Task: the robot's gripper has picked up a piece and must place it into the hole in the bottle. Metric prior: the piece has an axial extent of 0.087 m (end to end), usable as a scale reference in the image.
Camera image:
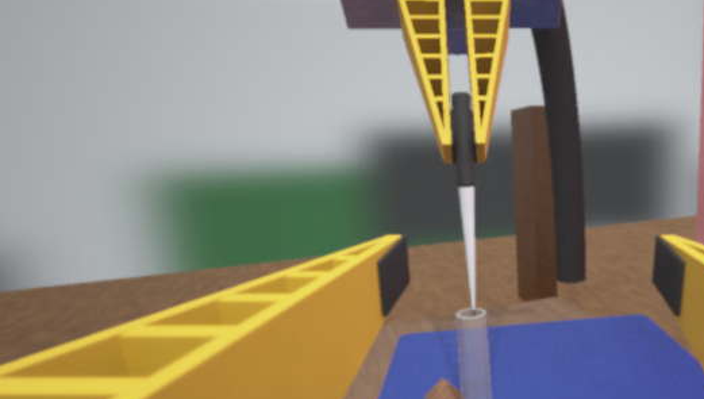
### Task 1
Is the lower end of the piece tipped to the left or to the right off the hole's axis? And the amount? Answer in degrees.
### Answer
0°
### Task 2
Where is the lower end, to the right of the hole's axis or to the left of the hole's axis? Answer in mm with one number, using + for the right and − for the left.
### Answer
1.2
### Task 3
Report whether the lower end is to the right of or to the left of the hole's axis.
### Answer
right
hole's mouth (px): (471, 312)
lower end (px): (473, 309)
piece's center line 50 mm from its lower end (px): (466, 189)
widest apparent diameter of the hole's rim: 23 px
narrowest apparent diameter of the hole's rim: 8 px
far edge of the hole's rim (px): (470, 309)
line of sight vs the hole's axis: 71°
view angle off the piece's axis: 71°
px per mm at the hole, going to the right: 2.4
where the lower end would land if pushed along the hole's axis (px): (474, 312)
